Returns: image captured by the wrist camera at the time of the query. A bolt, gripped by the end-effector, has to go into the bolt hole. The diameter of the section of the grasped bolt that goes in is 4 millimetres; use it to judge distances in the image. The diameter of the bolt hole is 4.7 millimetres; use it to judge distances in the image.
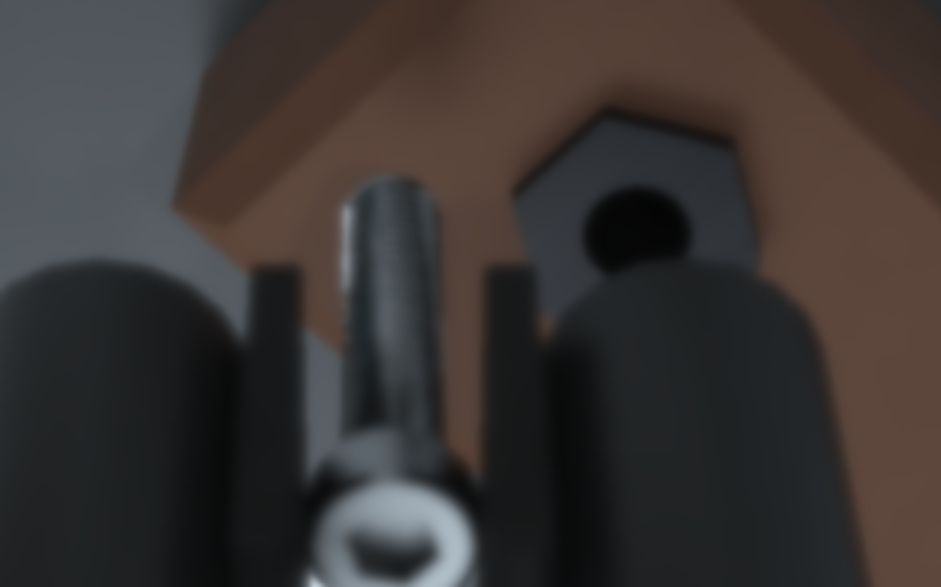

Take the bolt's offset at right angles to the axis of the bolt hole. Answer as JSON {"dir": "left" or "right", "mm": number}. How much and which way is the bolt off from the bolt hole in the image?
{"dir": "left", "mm": 10.2}

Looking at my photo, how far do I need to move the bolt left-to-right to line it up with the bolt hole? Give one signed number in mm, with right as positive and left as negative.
+10.2 mm

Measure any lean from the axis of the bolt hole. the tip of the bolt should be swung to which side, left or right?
right

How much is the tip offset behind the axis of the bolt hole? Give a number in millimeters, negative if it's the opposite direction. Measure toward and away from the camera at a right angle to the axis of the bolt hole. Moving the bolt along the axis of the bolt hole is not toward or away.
-2.6

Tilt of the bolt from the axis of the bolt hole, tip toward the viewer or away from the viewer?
Toward

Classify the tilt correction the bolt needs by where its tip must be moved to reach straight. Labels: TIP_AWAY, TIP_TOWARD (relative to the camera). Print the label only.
TIP_AWAY
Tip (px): (393, 214)
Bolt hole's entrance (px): (637, 235)
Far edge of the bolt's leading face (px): (392, 256)
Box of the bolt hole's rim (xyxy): [581, 185, 692, 284]
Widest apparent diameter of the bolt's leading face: 94 px
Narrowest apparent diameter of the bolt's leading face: 82 px
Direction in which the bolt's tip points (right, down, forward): [0.00, -0.61, 0.79]
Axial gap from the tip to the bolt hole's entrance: 4.2 mm
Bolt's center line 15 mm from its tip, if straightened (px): (372, 397)
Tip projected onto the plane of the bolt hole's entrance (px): (398, 169)
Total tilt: 4.2°
